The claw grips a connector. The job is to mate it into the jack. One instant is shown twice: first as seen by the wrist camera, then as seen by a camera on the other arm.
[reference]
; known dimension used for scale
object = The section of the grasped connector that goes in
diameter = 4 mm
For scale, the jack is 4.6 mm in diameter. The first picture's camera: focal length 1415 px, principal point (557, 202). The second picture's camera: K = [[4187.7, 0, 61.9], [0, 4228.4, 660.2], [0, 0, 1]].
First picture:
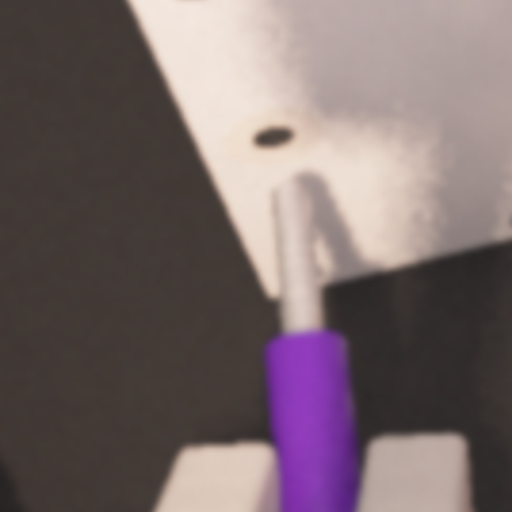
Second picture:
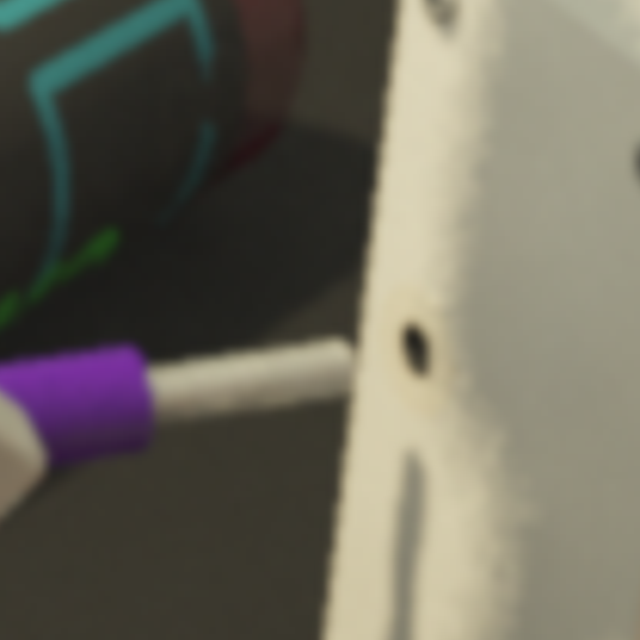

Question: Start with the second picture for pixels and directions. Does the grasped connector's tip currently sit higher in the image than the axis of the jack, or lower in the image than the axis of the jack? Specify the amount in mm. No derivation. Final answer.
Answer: 0 mm
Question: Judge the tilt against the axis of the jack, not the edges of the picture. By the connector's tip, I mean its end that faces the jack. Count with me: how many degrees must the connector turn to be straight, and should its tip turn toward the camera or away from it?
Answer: 4.0 degrees, away from the camera.
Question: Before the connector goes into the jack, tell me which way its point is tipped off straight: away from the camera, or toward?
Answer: Toward
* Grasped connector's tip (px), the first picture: (289, 187)
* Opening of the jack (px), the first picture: (273, 137)
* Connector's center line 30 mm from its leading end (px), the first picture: (317, 465)
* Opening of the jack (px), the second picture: (416, 349)
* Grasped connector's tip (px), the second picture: (348, 366)
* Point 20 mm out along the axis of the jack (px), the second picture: (191, 398)
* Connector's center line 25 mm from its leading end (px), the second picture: (47, 413)
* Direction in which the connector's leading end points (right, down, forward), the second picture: [0.92, -0.16, 0.36]
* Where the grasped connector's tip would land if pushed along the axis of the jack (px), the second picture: (420, 351)
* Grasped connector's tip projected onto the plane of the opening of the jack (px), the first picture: (278, 135)
